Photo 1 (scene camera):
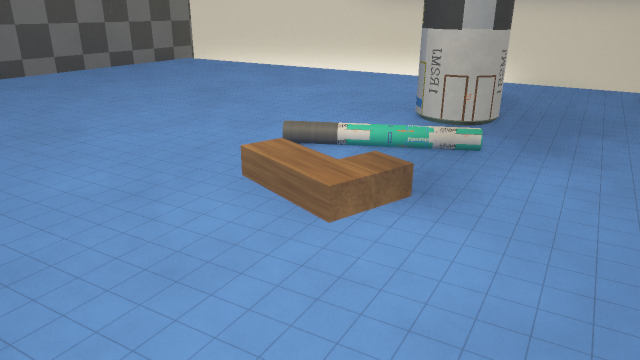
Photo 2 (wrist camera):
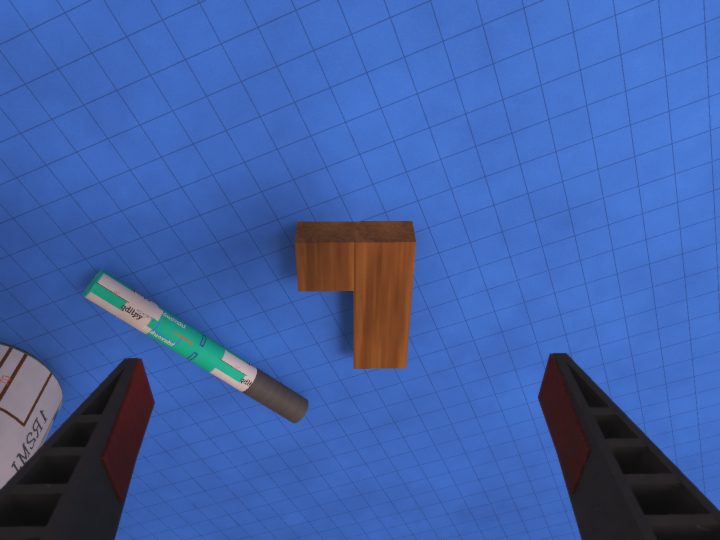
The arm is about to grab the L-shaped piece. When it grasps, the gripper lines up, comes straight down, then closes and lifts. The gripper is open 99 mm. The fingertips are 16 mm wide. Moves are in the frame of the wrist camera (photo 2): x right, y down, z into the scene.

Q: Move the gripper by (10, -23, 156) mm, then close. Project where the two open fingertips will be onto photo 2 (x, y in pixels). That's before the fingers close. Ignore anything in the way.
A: (276, 279) and (469, 277)

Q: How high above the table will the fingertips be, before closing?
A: 5 mm

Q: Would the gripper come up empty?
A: No
